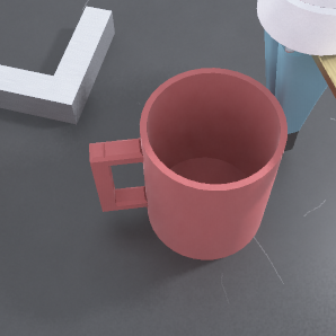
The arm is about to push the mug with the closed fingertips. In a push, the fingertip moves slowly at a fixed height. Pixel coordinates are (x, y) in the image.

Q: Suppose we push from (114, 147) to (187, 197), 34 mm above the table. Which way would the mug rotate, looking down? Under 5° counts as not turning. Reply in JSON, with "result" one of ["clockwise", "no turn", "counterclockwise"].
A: {"result": "counterclockwise"}
